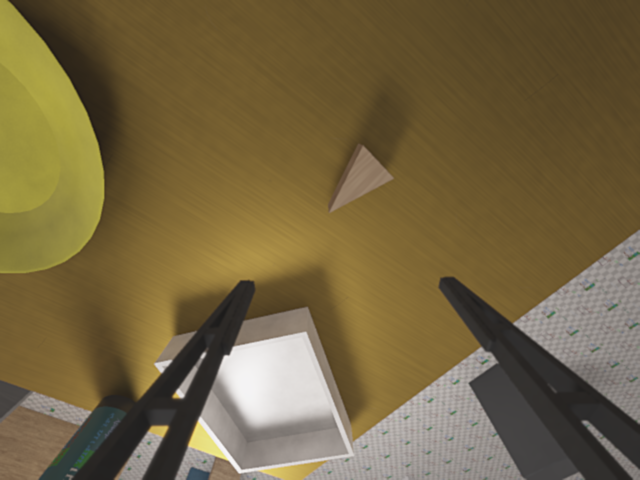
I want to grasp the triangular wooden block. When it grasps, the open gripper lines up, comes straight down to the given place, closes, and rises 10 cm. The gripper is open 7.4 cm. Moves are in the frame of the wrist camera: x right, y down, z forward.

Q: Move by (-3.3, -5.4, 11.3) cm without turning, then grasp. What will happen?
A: A finger hits the triangular wooden block on the way in.

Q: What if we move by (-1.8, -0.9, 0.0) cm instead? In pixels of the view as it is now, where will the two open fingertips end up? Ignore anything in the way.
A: (211, 261) and (394, 258)

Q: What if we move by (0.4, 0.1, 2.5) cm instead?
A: (276, 279) and (424, 276)

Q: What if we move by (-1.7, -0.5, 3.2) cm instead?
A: (239, 264) and (378, 262)

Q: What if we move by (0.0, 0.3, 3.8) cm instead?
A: (272, 277) and (406, 275)
